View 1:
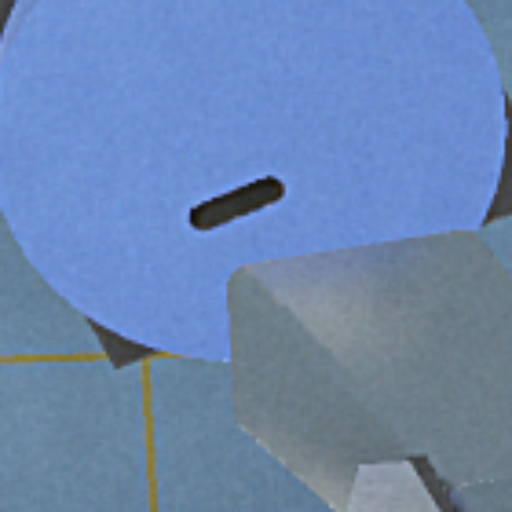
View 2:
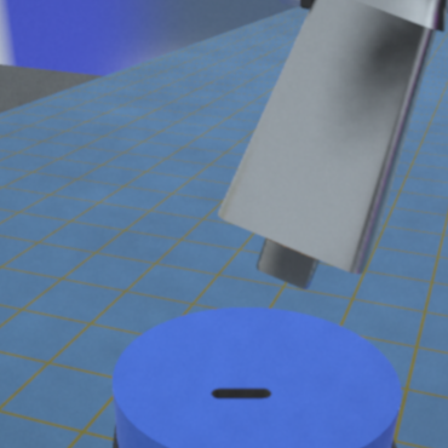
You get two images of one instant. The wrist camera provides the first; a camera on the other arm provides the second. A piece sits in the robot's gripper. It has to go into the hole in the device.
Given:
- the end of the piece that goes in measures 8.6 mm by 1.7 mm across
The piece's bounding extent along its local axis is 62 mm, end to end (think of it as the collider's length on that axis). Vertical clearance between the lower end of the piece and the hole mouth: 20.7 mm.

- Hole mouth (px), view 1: (236, 204)
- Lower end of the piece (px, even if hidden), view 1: (320, 291)
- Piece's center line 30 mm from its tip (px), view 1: (501, 481)
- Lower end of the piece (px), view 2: (281, 278)
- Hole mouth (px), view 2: (241, 393)
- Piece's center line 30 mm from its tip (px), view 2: (359, 64)
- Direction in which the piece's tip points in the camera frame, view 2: [-0.29, 0.78, 0.56]
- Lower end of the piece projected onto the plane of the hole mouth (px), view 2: (272, 392)
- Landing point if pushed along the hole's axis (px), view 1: (285, 182)
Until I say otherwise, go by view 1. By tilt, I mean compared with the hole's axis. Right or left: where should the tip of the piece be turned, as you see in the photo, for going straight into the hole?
right
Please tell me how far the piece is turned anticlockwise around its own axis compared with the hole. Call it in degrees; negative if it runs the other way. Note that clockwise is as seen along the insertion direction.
-22.2
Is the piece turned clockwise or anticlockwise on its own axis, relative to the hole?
Clockwise
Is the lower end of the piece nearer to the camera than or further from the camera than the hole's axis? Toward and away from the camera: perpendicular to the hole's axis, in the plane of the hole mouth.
Nearer
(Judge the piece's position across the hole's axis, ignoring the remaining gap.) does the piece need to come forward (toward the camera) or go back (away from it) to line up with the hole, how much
back, 1.0 mm
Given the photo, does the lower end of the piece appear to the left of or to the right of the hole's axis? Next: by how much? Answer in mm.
Right, 5.1 mm
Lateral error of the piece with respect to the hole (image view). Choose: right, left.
Right
